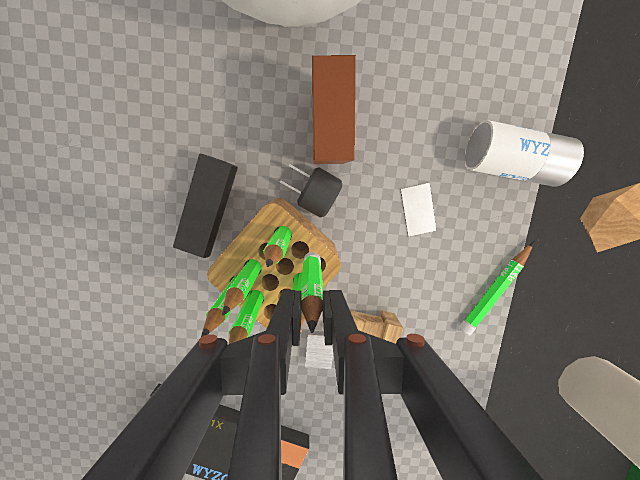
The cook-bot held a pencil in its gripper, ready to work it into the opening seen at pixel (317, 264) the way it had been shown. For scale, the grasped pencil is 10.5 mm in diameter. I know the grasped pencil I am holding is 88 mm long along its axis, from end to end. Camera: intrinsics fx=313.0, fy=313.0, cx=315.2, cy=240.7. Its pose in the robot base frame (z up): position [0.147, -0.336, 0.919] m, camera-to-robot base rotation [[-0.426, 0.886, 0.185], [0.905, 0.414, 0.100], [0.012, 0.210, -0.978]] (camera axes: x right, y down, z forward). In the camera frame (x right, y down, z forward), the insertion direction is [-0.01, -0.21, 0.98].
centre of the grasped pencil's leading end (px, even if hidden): [312, 260]
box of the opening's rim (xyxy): [308, 256, 326, 273]
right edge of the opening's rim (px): [326, 264]
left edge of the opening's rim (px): [308, 265]
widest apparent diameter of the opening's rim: 18 px
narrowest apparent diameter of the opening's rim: 17 px
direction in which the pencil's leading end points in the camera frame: [-0.01, -0.21, 0.98]
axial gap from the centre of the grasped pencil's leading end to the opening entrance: 7.3 mm
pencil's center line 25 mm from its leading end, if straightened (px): [312, 272]
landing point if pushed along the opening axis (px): [312, 256]
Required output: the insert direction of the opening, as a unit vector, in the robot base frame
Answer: [0.00, 0.00, -1.00]
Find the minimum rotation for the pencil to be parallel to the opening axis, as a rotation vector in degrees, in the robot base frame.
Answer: [0, 0, 0]
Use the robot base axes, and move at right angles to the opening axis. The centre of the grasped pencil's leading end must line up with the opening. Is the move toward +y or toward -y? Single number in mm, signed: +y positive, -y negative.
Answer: 5.1
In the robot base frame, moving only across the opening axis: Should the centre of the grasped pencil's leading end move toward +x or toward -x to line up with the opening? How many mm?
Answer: 3.4 mm +x
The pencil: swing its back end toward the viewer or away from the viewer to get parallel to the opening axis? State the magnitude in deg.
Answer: 0.0°
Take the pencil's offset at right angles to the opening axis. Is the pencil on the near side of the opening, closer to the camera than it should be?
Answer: Yes
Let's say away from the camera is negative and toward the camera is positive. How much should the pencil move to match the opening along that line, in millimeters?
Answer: -5.4 mm
